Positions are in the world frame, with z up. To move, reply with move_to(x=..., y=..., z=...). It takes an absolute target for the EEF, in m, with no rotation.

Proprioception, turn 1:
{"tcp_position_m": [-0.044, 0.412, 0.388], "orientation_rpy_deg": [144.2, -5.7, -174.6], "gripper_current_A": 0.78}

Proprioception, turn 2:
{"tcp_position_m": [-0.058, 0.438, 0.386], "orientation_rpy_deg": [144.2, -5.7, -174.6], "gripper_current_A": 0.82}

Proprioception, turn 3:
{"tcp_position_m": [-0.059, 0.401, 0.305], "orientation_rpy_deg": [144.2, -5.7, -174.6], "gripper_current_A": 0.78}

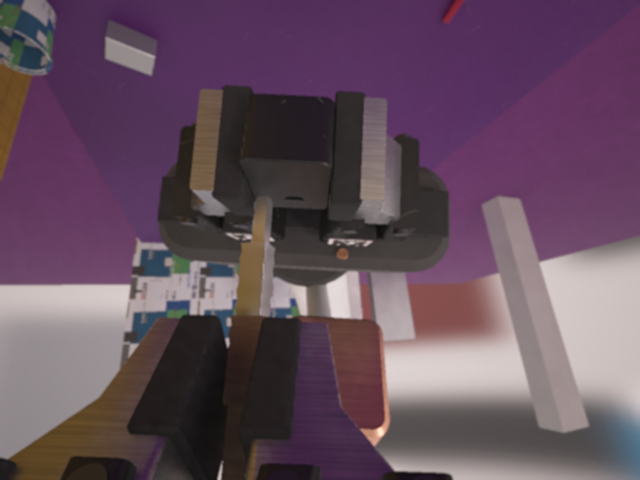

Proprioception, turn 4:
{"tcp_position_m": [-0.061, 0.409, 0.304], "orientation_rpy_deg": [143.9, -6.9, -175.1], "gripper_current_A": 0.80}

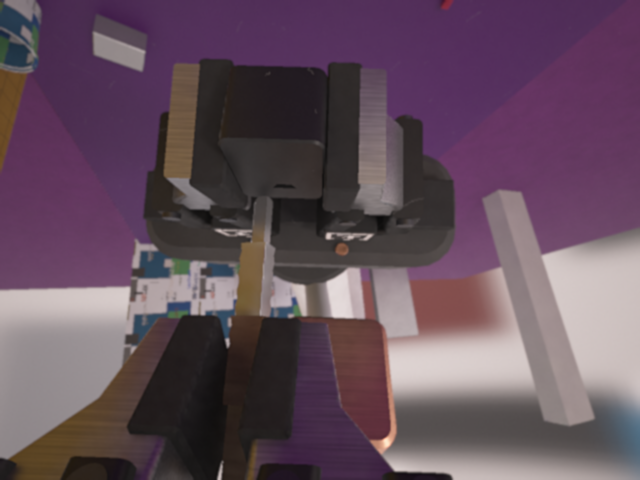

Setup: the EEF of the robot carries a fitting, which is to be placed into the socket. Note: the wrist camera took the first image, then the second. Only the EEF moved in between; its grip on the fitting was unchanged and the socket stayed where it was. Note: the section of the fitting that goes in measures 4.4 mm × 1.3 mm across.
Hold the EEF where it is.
move_to(x=-0.061, y=0.409, z=0.304)
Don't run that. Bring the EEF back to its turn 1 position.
move_to(x=-0.044, y=0.412, z=0.388)
